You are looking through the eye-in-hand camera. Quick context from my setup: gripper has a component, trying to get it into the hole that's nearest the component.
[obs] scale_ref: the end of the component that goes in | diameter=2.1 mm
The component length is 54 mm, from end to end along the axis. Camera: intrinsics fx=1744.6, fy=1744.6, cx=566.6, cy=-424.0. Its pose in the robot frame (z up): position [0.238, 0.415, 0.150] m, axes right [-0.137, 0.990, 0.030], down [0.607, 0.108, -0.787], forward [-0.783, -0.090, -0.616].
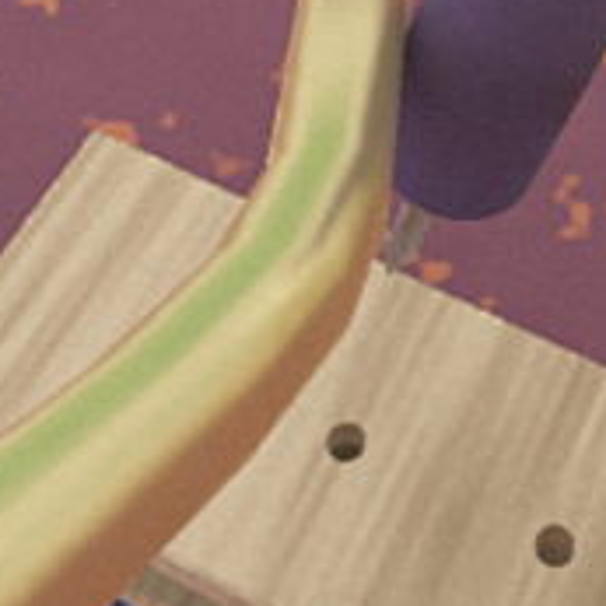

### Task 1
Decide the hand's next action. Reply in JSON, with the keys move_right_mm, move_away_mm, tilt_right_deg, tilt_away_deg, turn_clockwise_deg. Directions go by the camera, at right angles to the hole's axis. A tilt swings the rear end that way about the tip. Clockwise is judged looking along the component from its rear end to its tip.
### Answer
{"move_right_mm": -2.4, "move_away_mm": 0.8, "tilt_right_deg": -13, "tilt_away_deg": 0, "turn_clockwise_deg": 0}

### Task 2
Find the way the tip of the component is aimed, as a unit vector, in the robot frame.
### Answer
[0.02, -0.28, -0.96]

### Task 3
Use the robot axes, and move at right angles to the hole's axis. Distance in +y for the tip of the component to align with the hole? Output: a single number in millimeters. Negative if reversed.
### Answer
-2

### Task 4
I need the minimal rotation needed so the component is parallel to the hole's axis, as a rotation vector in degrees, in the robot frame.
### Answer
[13, 2, 0]
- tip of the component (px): (387, 272)
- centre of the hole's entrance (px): (346, 442)
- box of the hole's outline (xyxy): [326, 421, 366, 462]
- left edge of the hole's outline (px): (326, 442)
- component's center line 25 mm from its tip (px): (496, 57)
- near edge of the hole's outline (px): (345, 462)
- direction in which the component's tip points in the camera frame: [-0.31, 0.74, 0.60]
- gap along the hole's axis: 27 mm
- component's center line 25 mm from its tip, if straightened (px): (400, 48)
